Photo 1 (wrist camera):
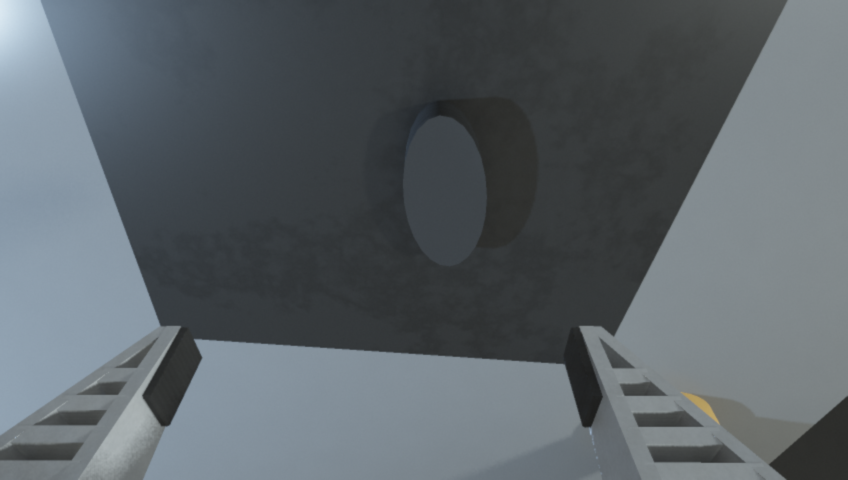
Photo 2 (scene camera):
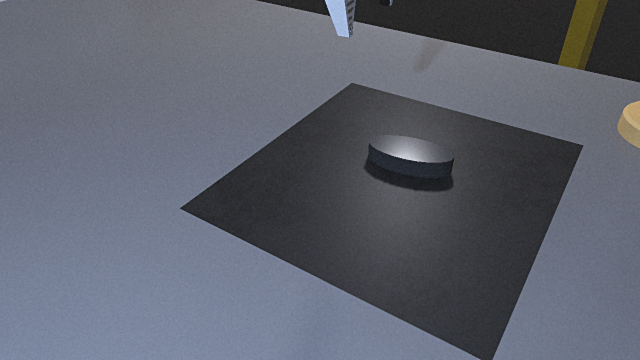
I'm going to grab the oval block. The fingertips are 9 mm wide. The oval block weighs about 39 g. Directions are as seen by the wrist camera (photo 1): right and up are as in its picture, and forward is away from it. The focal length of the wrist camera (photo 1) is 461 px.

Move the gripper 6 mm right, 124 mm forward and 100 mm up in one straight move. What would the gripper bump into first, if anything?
The table

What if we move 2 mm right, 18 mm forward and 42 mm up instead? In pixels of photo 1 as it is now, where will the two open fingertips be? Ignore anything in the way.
[240, 152] and [549, 151]

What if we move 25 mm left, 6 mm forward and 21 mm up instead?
[96, 239] and [443, 239]
